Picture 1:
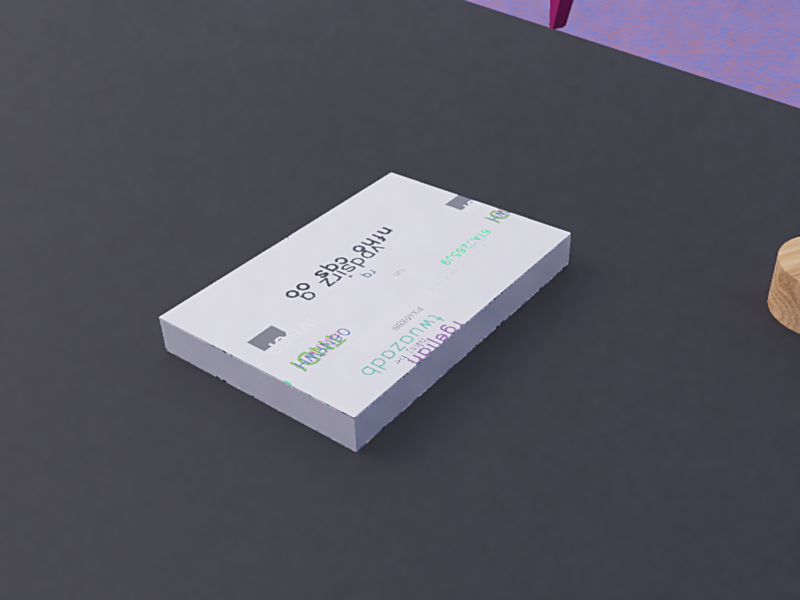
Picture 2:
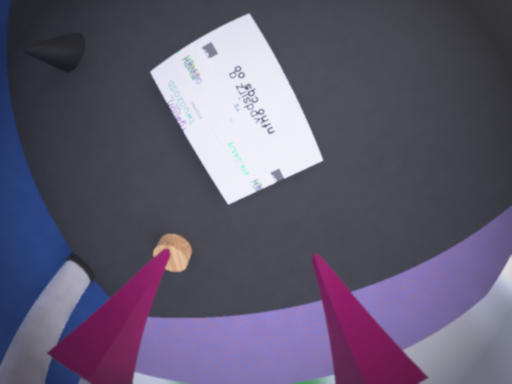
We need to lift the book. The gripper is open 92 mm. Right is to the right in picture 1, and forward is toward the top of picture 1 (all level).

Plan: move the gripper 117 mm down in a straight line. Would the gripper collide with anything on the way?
No.
